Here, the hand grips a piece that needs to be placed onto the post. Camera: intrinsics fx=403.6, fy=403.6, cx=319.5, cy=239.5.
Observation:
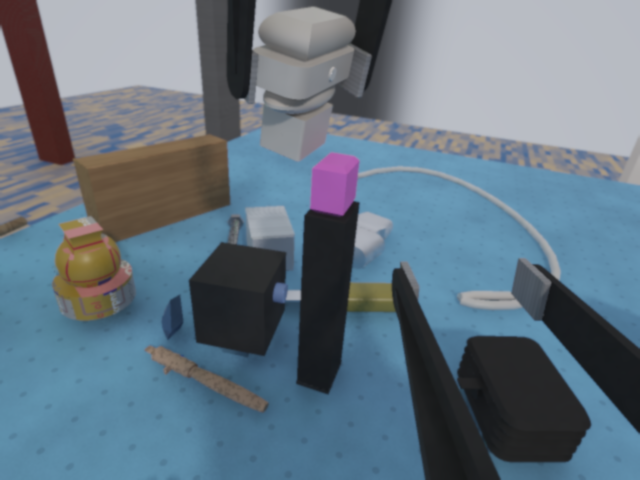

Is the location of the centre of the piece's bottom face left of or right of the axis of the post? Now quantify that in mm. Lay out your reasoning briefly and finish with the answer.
Leading end at (293, 144), post at (337, 159)
Gap along the axis ≈ 4.1 mm
Pushed straight on, it lands at (293, 154)
Its miss has a component of 44.2 px left
Scale that way ≈ 2.5 px/mm
Offset = 44.2 / 2.5 = 17.7 mm
Final answer: 17.7 mm left

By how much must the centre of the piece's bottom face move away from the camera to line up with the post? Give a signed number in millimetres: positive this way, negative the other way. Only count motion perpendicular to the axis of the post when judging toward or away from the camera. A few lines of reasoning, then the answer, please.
Leading end at (293, 144), post at (337, 159)
Gap along the axis ≈ 4.1 mm
Pushed straight on, it lands at (293, 154)
Its miss has a component of 2.5 px away from the camera
Scale that way ≈ 0.78 px/mm
Offset = 2.5 / 0.78 = 3.2 mm
Final answer: -3.2

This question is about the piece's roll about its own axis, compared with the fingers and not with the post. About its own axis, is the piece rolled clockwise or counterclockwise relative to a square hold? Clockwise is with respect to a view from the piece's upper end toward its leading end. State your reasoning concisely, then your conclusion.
Across its leading end, its midline runs from (274, 136) to (313, 152)
Square in the fingers, that would run from (282, 134) to (305, 155)
So it's rolled about 29° counterclockwise
Final answer: Counterclockwise

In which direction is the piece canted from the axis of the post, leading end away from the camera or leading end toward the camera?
Away

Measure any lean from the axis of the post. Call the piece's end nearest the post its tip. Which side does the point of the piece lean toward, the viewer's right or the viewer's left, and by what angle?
The viewer's left, 7°

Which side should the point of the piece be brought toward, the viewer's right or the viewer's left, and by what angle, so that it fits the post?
The viewer's right, 7°

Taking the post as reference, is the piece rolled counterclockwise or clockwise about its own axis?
Clockwise

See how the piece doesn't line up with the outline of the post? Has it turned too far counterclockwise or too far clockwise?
clockwise

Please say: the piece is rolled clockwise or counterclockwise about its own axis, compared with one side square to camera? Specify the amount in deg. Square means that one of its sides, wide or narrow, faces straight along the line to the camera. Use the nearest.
27° clockwise
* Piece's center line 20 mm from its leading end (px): (300, 94)
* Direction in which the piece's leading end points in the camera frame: [-0.18, 0.76, 0.62]
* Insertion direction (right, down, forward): [-0.06, 0.87, 0.49]
